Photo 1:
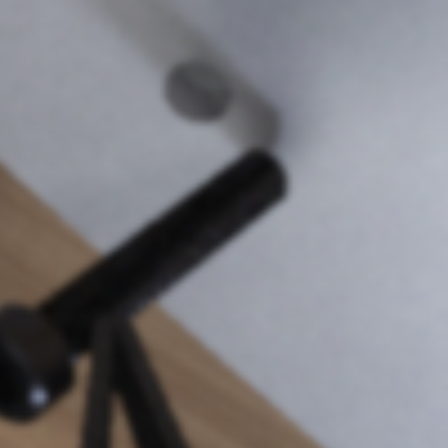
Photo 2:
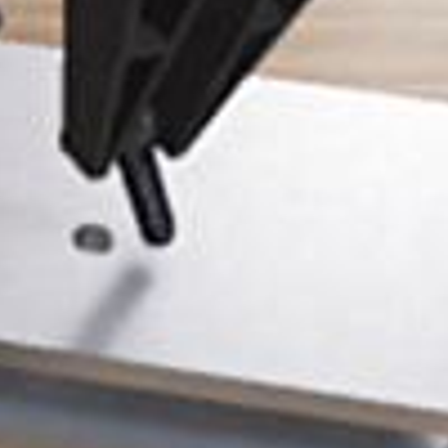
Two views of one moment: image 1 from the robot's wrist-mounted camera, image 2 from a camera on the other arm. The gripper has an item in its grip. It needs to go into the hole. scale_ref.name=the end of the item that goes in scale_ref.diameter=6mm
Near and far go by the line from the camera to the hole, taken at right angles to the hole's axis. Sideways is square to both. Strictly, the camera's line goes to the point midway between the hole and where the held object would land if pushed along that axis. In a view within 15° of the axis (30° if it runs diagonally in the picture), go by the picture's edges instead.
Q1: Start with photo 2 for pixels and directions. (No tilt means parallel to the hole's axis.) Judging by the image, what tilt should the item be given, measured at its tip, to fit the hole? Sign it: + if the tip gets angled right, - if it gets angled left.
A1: -14.2°
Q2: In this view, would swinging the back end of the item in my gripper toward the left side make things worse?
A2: Yes
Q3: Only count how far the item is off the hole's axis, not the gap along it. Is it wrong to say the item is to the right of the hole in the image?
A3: No
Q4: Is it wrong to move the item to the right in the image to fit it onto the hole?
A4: Yes
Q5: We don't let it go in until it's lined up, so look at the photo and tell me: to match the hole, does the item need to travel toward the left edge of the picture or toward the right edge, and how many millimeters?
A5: Toward the left edge, 9.5 mm
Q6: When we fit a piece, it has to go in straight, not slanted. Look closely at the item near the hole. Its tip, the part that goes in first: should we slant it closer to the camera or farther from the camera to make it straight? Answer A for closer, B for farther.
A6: A
